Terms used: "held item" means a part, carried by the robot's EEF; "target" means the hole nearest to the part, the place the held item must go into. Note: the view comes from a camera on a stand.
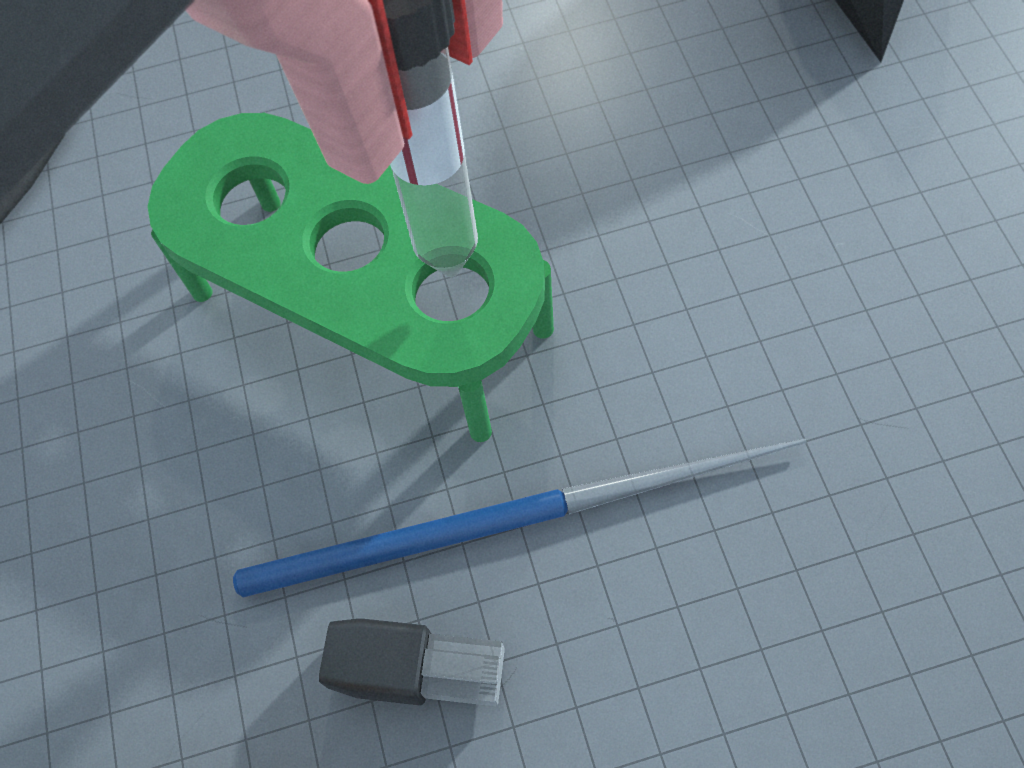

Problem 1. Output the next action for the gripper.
It's lined up and straight, so slide it straight in.
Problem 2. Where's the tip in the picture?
(451, 270)
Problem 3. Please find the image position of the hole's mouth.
(449, 284)
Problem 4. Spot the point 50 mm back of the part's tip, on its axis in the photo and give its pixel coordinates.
(415, 103)
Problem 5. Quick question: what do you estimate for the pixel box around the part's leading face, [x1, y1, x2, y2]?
[443, 263, 459, 277]
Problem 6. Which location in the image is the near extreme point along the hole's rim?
(456, 317)
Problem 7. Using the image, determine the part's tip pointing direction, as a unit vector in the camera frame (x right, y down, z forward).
[0.06, 0.42, 0.90]
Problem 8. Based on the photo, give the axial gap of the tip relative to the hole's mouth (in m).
0.0063 m
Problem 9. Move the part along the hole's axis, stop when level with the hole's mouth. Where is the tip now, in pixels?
(454, 286)
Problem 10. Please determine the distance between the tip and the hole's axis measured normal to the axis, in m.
0.0013 m
